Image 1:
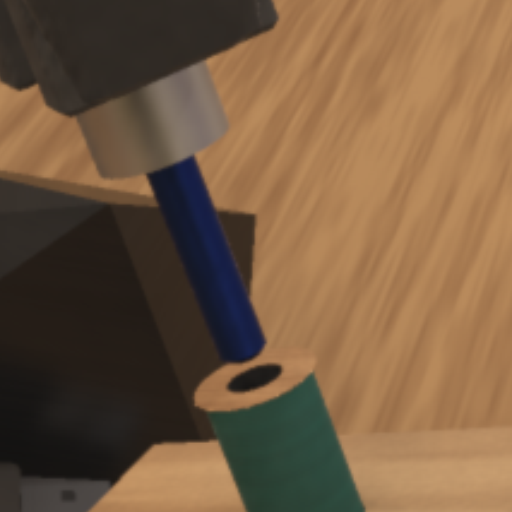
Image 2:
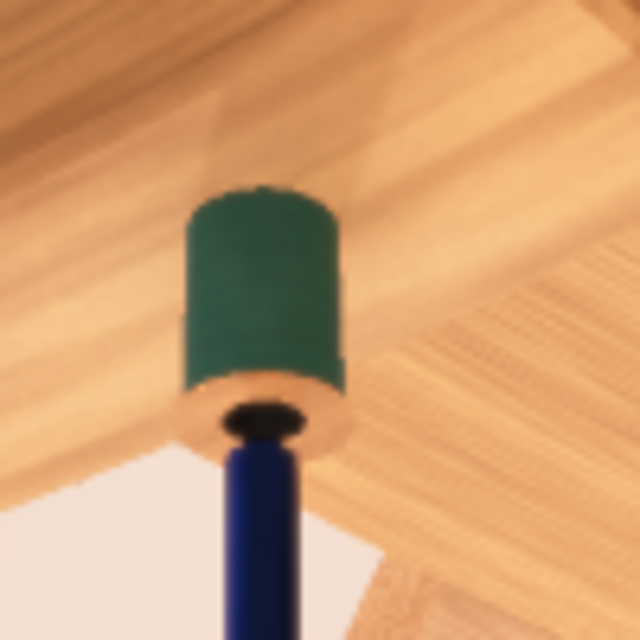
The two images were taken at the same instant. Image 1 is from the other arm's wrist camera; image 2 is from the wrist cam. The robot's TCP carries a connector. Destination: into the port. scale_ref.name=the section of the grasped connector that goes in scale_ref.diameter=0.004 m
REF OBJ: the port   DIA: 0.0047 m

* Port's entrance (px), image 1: (254, 378)
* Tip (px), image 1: (245, 355)
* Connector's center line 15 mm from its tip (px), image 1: (177, 184)
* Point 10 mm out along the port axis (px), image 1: (211, 266)
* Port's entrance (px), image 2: (263, 421)
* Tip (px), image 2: (261, 451)
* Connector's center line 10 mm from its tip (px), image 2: (262, 604)
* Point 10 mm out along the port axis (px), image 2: (263, 571)
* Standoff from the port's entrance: 2.1 mm
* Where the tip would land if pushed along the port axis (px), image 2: (261, 420)
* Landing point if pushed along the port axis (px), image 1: (254, 379)
